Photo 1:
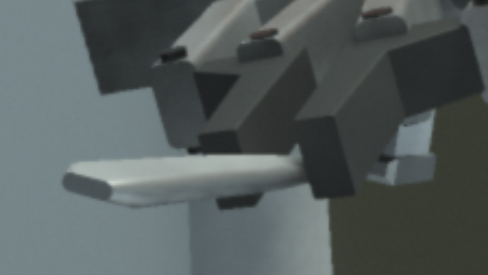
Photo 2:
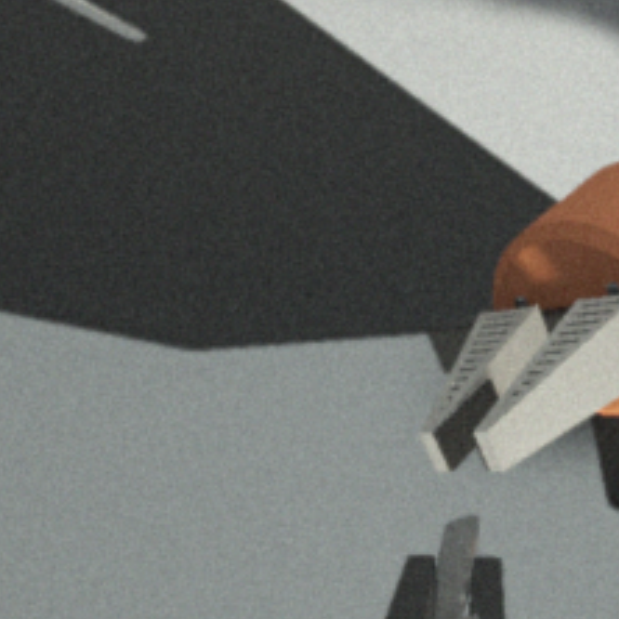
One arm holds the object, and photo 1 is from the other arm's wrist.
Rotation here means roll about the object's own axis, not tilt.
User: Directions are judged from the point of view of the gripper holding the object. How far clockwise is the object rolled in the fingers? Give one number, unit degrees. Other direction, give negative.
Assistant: -20.0
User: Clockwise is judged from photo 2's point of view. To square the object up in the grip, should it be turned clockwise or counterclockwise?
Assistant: Clockwise
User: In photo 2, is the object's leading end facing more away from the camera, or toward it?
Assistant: Away
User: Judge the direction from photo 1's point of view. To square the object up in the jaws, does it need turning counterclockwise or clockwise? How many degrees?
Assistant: Counterclockwise, 20.0 deg
